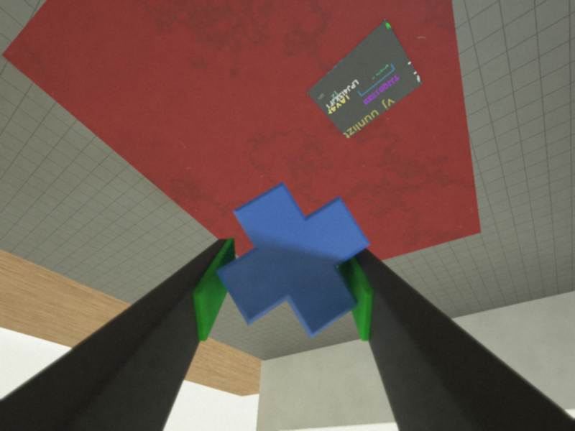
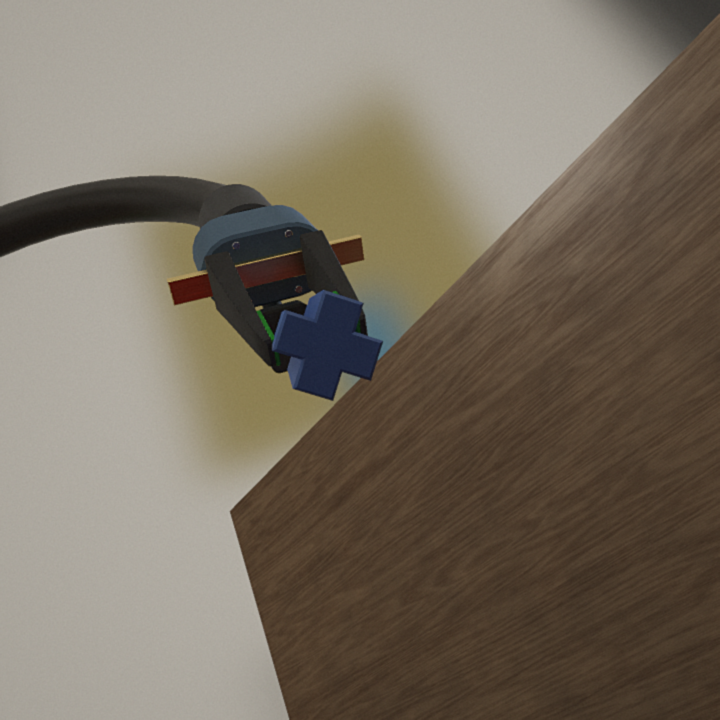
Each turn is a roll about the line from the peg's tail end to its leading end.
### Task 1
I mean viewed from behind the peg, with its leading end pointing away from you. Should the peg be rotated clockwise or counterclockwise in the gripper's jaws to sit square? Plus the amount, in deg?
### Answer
31.6° clockwise

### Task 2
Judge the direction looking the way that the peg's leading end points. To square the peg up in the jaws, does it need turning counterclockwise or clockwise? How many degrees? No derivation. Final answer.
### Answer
31.6° clockwise

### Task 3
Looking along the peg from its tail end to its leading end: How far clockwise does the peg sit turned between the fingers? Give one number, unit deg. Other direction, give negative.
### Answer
-31.6
